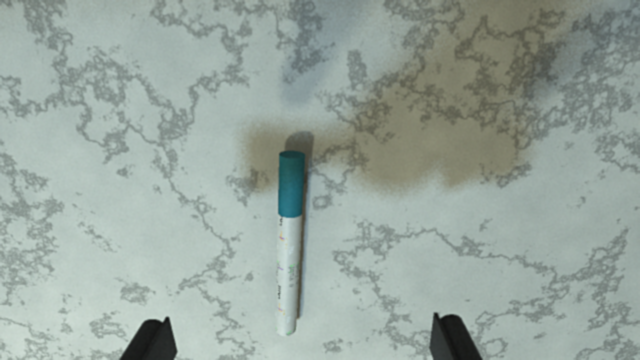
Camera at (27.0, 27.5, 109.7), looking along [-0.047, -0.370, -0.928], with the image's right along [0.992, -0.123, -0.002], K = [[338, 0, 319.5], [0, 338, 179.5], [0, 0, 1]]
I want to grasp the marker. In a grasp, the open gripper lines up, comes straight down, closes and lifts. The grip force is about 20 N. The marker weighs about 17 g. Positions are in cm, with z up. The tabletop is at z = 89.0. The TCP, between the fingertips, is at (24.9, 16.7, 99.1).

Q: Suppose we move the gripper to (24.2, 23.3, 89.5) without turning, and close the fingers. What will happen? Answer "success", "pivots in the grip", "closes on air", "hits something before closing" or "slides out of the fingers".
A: closes on air

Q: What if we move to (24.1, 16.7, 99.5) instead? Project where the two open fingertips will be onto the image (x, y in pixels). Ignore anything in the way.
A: (151, 343) and (414, 339)

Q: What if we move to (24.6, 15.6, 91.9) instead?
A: (222, 255) and (392, 252)
